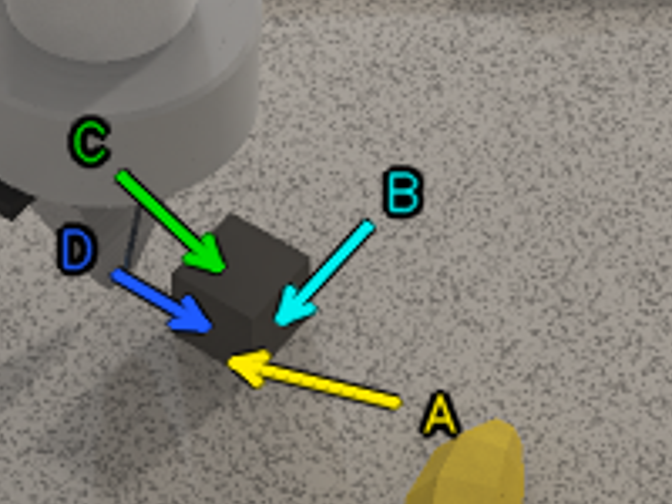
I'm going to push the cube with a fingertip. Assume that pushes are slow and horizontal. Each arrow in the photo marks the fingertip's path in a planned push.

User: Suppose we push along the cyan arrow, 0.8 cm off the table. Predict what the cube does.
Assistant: It slides, and turns clockwise by about 40° (seen from above).
